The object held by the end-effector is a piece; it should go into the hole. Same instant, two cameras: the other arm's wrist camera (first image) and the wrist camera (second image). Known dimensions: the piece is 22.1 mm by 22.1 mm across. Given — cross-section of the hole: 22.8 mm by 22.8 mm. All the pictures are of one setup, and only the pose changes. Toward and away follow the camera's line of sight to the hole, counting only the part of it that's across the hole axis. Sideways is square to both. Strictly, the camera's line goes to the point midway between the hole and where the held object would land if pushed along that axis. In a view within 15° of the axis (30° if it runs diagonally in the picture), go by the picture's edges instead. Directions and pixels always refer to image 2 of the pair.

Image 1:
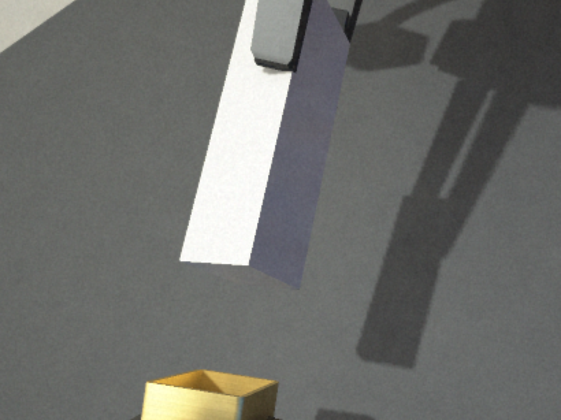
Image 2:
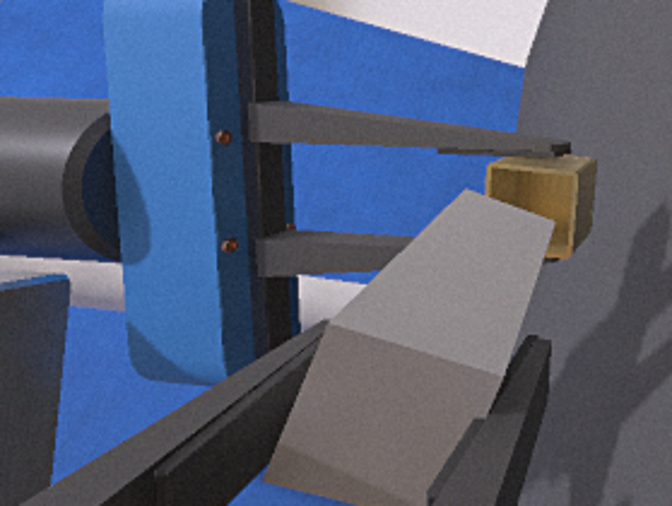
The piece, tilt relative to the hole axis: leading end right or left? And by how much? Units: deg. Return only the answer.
9.5° left
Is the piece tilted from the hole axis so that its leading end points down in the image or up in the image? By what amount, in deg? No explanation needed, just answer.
1.4° up
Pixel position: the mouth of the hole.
[529, 211]

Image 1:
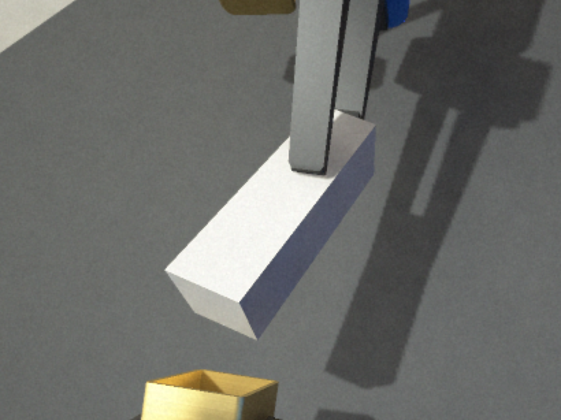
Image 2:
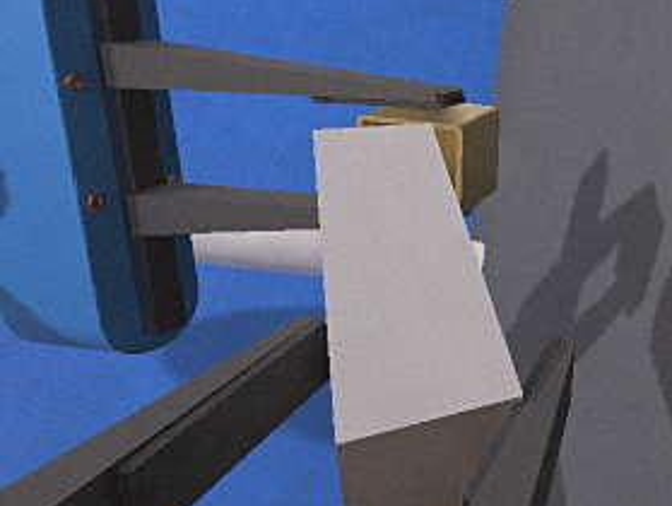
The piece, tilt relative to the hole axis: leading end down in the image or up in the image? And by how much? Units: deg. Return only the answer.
29.2° up
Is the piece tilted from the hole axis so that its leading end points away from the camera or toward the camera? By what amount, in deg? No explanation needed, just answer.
18.8° away
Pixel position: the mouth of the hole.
[409, 170]

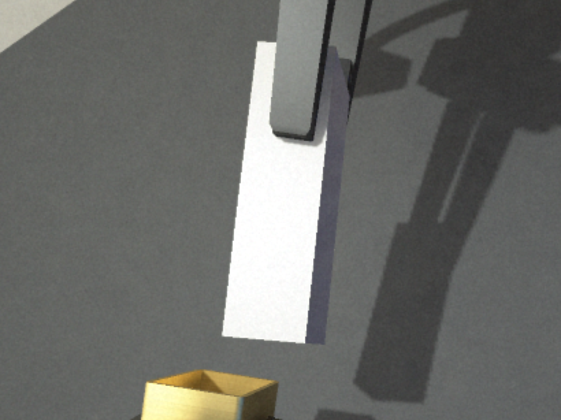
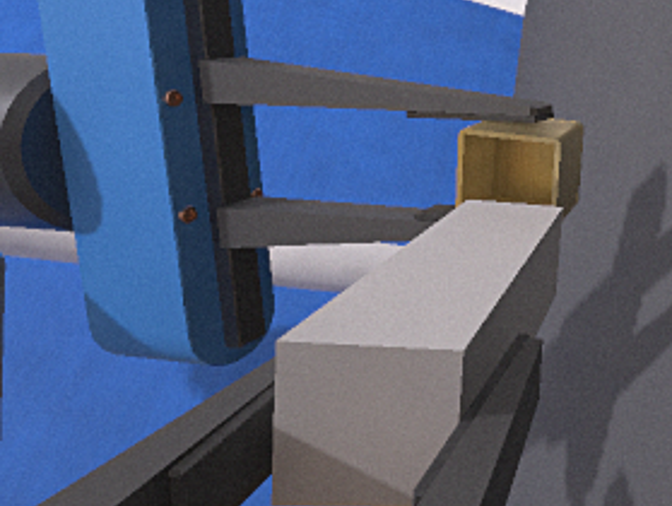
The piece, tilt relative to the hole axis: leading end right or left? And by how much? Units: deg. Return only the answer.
5.5° left
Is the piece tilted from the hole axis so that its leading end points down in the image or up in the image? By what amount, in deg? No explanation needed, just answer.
3.1° down
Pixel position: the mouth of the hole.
[507, 182]

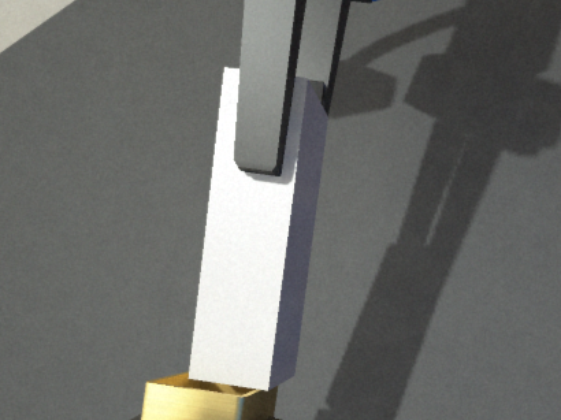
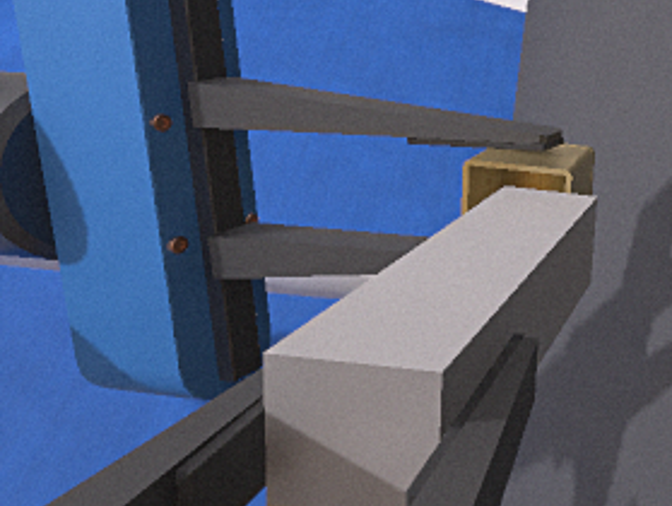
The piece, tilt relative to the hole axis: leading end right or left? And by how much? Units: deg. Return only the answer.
1.9° right
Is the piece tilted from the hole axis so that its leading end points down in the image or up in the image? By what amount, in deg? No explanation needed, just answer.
0.5° down
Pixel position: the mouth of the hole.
[515, 215]
